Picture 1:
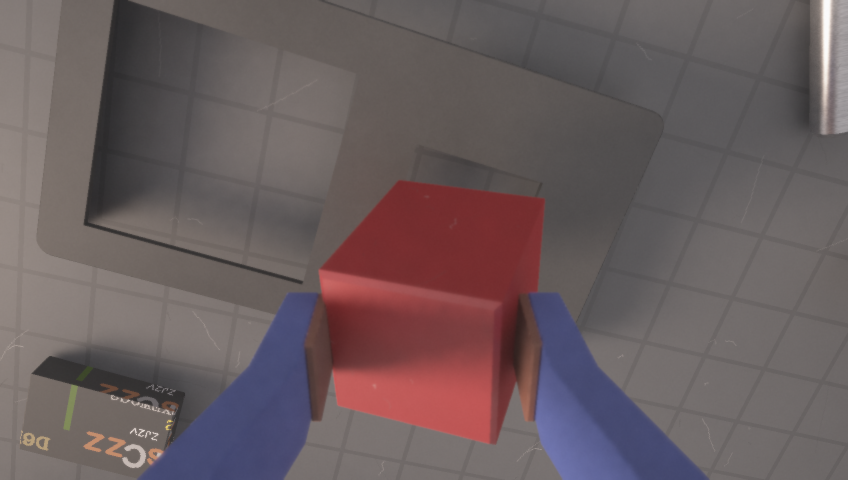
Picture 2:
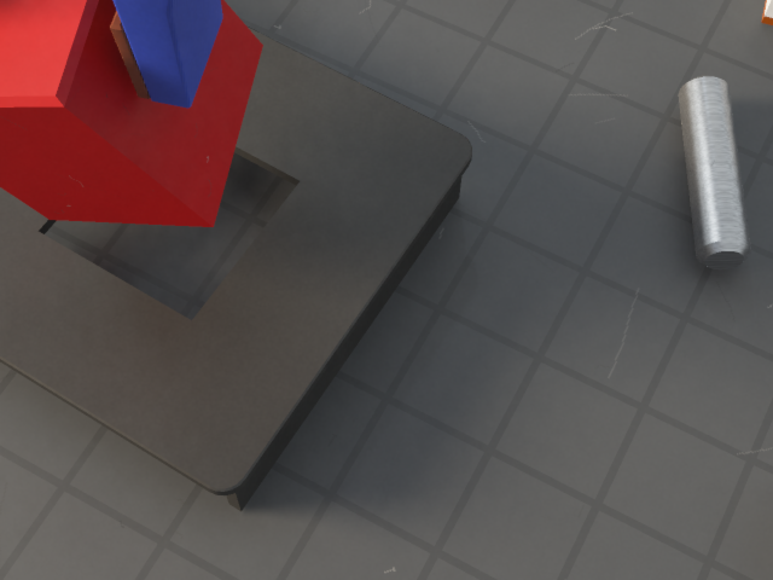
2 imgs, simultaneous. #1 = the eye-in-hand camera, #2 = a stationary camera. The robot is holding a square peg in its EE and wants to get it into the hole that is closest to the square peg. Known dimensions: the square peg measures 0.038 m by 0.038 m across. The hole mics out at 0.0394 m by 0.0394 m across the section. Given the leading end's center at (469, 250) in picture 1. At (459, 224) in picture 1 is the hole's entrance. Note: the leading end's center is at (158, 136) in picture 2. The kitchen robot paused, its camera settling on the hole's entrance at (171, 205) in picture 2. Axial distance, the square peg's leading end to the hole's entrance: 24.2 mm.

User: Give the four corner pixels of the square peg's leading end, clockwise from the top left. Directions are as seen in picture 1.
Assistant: (404, 182), (540, 200), (531, 316), (410, 293)
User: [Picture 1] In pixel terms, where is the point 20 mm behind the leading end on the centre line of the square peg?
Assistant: (447, 292)
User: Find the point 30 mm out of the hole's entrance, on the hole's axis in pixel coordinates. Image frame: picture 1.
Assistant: (468, 262)
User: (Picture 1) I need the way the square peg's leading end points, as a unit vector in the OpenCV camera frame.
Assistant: [0.34, -0.49, 0.80]
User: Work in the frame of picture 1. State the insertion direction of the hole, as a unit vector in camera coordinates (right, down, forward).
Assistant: [-0.03, -0.36, 0.93]
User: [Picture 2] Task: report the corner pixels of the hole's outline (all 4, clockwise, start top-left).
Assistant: (152, 102), (300, 181), (191, 320), (38, 231)
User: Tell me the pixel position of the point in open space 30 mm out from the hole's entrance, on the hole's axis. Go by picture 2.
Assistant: (147, 121)
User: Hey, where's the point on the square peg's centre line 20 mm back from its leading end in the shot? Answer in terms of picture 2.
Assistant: (98, 83)
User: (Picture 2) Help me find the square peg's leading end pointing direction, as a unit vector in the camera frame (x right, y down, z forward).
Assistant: [0.38, 0.36, 0.85]
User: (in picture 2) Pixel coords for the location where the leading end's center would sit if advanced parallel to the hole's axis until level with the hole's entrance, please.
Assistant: (176, 203)
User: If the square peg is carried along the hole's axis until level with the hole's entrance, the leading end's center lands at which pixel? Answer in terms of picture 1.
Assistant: (462, 221)
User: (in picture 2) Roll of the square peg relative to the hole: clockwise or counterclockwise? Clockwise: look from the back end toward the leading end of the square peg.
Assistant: Counterclockwise
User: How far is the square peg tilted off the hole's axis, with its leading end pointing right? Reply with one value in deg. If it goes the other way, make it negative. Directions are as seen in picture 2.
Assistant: 23
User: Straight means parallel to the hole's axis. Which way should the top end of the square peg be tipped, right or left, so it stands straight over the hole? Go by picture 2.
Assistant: It should be tipped right.
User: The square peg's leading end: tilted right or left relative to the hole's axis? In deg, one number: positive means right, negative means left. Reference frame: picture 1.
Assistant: 23
